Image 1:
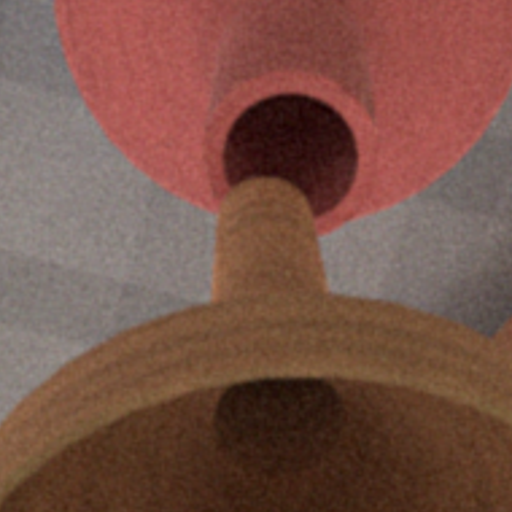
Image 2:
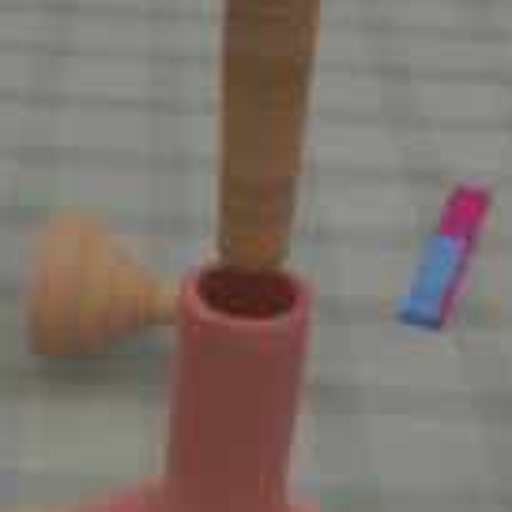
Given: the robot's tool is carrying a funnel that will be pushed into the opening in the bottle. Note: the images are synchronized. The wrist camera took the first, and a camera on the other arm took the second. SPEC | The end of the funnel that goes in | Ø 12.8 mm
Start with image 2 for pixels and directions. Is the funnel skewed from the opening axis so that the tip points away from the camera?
Yes

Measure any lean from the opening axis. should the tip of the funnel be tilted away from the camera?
no

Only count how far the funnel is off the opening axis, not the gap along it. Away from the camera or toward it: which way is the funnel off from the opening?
away

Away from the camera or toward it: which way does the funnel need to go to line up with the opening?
toward

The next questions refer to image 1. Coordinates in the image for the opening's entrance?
(290, 159)

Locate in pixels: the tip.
(264, 223)

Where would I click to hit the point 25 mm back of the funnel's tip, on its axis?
(271, 318)

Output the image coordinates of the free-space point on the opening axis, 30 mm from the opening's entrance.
(288, 272)

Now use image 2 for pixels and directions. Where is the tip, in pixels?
(252, 251)

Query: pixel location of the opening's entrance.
(247, 291)

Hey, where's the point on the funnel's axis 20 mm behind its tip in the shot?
(262, 124)

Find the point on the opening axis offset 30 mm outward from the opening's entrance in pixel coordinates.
(271, 91)

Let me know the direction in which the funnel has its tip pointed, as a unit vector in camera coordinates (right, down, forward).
[-0.03, 0.77, 0.64]

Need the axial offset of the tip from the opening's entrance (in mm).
3

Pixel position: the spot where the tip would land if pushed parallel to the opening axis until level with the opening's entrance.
(251, 267)

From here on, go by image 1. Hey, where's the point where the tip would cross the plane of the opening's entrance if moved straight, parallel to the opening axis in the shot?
(265, 214)

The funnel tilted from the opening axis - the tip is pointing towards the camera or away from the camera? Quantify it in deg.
1 degree away

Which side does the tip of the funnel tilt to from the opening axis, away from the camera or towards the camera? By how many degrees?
1 degree away
